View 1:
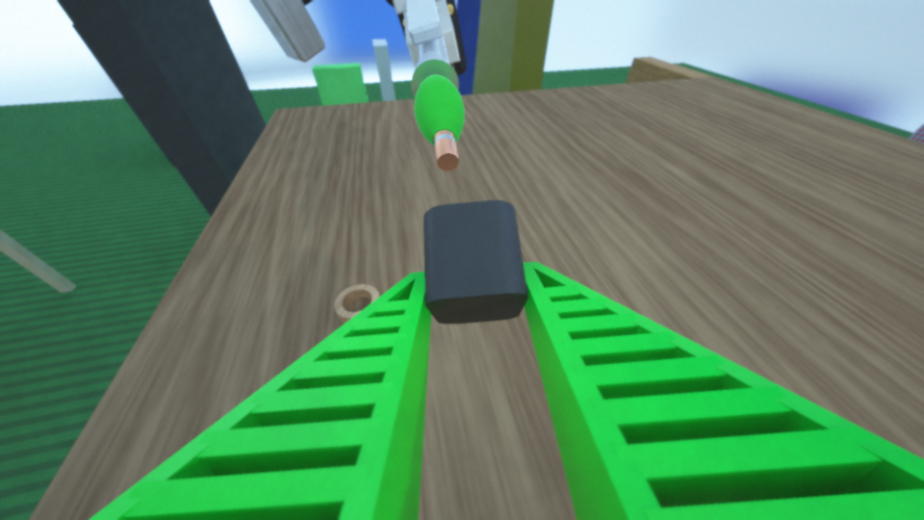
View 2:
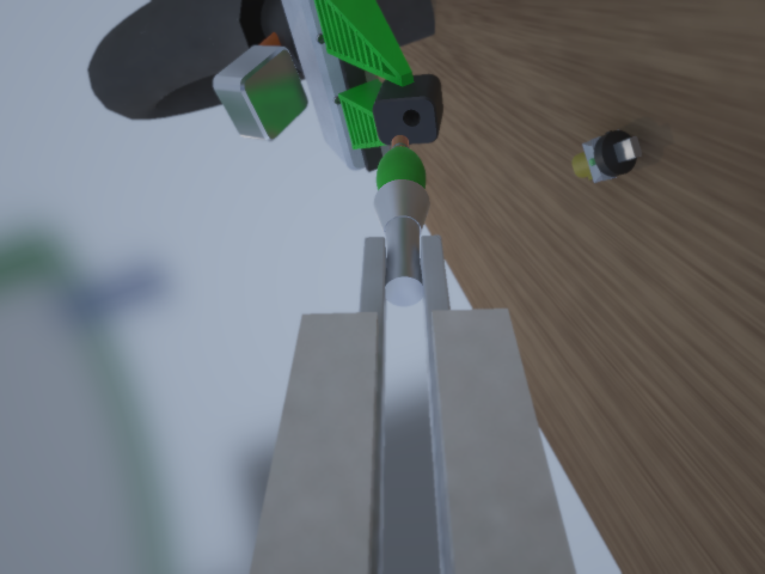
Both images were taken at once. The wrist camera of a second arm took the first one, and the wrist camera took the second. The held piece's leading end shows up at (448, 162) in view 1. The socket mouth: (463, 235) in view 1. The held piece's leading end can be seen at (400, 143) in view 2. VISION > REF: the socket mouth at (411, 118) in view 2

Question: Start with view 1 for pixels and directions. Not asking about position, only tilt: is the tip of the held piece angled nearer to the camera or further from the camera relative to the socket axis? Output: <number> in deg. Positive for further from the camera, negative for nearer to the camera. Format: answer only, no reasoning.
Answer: -11

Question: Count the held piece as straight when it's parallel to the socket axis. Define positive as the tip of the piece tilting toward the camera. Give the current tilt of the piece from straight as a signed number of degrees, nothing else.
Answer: 11

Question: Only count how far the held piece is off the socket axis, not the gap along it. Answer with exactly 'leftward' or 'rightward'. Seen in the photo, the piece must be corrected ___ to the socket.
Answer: rightward

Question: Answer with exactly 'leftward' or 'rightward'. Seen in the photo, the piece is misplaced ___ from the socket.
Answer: leftward

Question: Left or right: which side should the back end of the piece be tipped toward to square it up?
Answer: Right

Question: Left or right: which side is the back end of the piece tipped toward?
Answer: Left

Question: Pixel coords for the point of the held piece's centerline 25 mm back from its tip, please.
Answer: (440, 115)

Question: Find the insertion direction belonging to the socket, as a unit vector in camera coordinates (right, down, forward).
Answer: [0.07, 0.93, -0.36]

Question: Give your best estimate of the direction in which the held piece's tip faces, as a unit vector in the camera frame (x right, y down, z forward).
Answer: [0.14, 0.84, -0.53]

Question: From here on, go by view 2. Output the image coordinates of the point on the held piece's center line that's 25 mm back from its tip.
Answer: (401, 174)

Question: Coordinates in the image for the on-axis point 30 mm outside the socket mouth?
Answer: (400, 156)

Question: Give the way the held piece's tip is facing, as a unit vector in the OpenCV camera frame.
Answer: [-0.01, -0.67, 0.74]

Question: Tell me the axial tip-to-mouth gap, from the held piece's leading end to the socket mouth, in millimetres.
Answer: 25.1

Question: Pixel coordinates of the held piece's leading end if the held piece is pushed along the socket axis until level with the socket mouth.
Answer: (409, 111)

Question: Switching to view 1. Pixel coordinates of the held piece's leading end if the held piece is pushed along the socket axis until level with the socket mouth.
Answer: (452, 235)

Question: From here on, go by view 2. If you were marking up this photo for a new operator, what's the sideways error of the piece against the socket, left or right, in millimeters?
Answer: Left, 1.7 mm

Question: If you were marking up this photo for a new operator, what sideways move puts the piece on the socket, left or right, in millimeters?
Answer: Right, 1.7 mm
